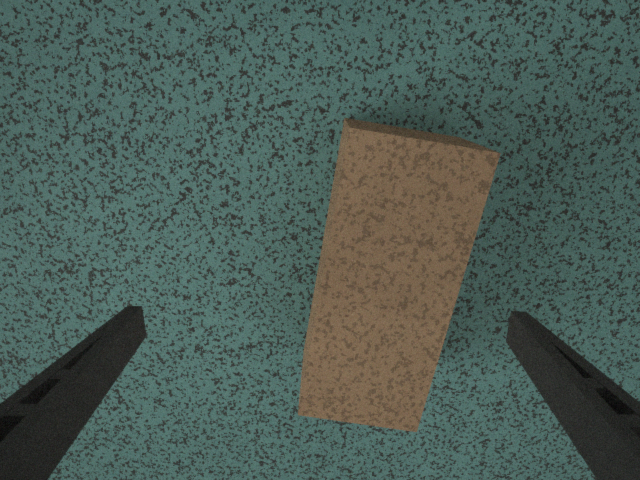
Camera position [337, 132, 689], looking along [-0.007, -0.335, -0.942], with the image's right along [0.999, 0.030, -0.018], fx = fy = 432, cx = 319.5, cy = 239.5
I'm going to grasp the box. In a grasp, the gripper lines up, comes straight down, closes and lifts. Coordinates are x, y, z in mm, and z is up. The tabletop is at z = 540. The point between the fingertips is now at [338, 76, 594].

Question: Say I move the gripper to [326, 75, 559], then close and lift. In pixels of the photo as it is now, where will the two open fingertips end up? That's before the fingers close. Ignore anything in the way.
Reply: [151, 268] and [427, 271]

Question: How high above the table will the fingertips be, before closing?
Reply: 19 mm

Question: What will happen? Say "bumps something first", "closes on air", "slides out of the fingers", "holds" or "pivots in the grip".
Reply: bumps something first

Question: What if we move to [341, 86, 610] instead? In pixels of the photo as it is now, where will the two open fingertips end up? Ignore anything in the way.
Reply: [124, 318] and [560, 325]

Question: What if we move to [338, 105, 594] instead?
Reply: [130, 209] and [531, 213]
